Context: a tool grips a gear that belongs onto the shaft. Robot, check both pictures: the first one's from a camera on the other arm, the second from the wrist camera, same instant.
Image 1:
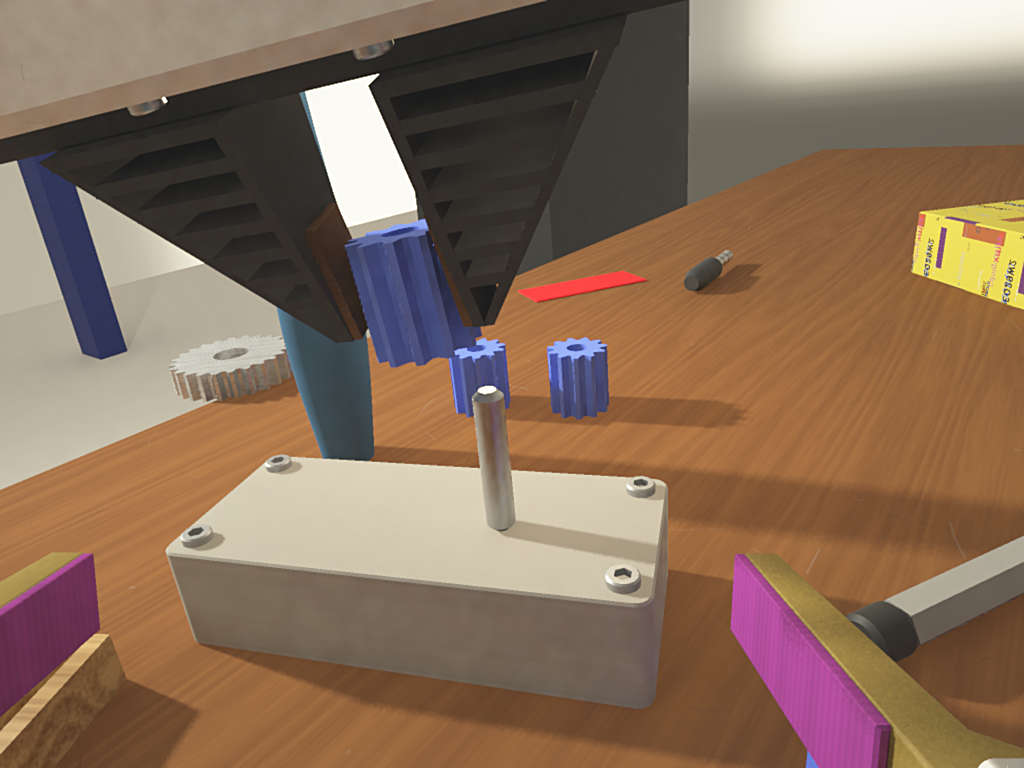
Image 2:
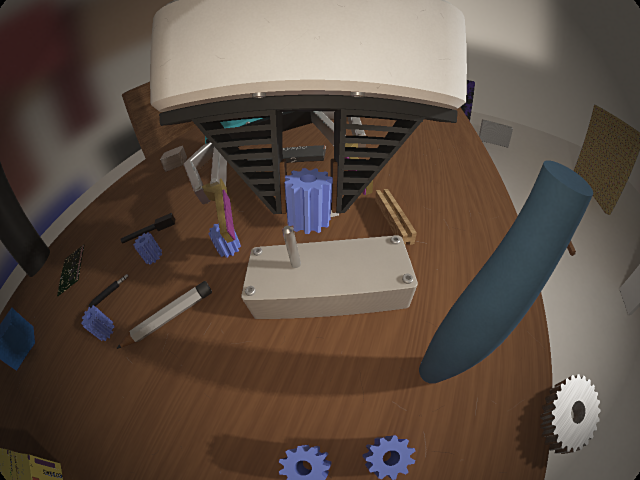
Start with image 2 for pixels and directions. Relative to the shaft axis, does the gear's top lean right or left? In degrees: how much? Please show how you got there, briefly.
Leading end at x=308, y=220
20 mm back along its center line: x=308, y=183
If it were straight, that would be at x=303, y=183
The difference has a component of 5.3 px right
At about 2.35 px/mm, that's 5.3 / 2.35 = 2.3 mm
Its top leans asin(2.3 / 20) = 7° that way, so its leading end points left
Answer: Right, 7°
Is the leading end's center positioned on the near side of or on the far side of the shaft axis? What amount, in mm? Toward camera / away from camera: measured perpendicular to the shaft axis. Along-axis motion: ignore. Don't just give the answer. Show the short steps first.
Image 2: leading end at x=308, y=220, shaft at x=287, y=227
Image 1: leading end at x=430, y=346, shaft at x=487, y=389
Let g be the gap along the axis, d the offset away from image 2's camera, and s the offset to the right in image 2
s ≈ 11.1 mm
In image 2 it looks 1.1 mm out along the axis: 0.77 g + 0.64 d - 0.04 s = 1.1
In image 1 it looks 9.5 mm out along the axis: 0.92 g - 0.38 d + 0.07 s = 9.5
Solving: g = 7.0 mm, d = -6.0 mm
Answer: Near side, 6.0 mm
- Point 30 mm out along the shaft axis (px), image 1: x=469, y=227
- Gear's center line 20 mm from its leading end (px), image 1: x=403, y=243
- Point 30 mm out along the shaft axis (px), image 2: x=275, y=176
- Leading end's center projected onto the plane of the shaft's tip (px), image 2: x=310, y=230
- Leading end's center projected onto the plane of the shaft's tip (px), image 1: x=434, y=379
